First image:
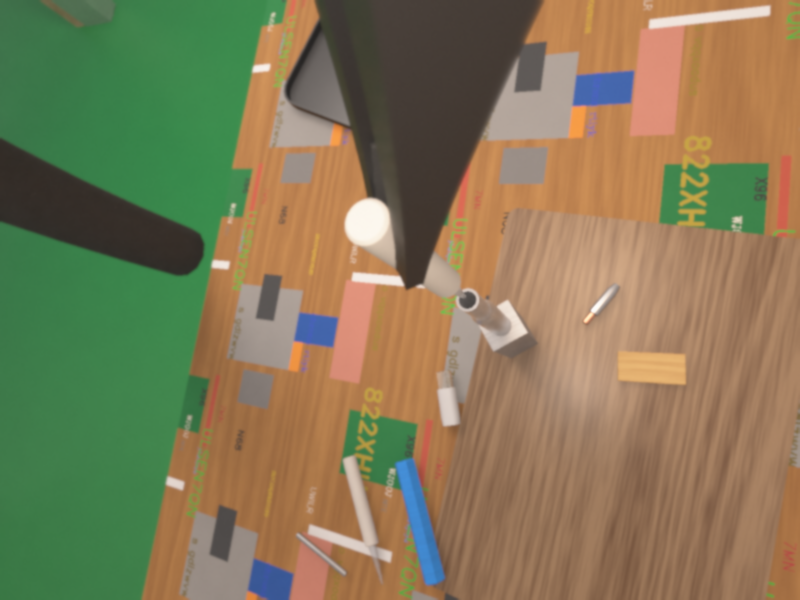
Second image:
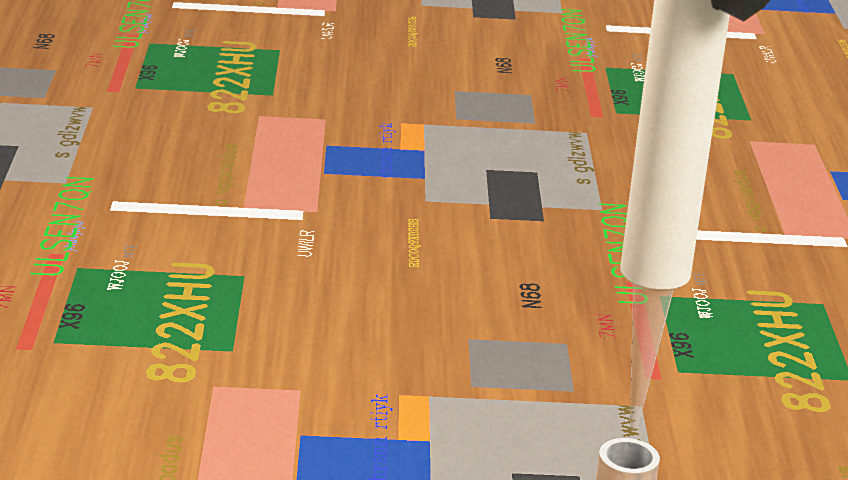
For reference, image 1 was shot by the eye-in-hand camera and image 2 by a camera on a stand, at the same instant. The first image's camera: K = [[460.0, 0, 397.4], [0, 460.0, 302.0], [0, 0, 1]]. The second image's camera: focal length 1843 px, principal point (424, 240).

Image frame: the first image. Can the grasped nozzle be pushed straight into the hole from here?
Yes. It's lined up and straight, so guide it straight in.
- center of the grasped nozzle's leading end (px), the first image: (464, 296)
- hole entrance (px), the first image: (467, 300)
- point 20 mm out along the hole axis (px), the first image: (457, 292)
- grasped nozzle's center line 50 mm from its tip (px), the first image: (433, 273)
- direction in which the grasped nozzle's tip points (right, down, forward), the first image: [0.36, 0.16, 0.92]
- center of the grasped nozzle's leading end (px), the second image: (633, 427)
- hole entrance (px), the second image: (629, 455)
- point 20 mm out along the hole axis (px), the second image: (641, 365)
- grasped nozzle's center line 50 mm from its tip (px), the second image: (667, 187)
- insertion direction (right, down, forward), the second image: [-0.06, 0.88, 0.48]
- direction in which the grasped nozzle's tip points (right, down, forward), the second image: [-0.06, 0.88, 0.47]
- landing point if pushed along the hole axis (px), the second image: (629, 456)
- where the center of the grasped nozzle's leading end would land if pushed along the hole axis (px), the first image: (467, 299)
